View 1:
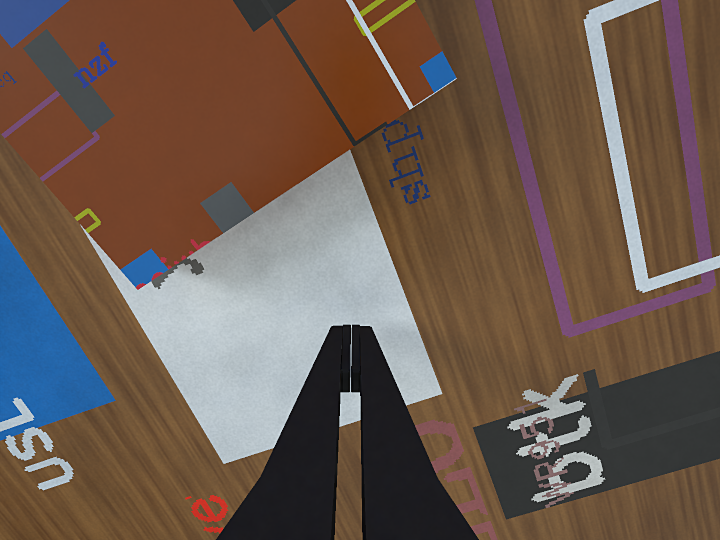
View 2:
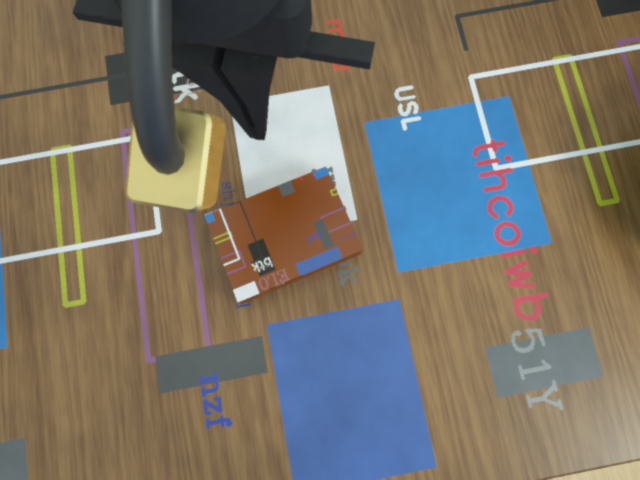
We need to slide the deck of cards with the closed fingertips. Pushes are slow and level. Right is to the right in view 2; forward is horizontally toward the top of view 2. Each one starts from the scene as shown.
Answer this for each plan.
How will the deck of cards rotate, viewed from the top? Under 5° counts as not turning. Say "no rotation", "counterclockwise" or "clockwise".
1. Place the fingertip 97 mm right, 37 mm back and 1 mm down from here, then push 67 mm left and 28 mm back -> no rotation
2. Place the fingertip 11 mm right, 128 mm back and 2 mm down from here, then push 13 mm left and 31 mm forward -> clockwise
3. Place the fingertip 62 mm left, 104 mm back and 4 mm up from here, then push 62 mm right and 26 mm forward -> no rotation
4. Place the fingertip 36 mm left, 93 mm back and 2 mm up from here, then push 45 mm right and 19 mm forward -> no rotation
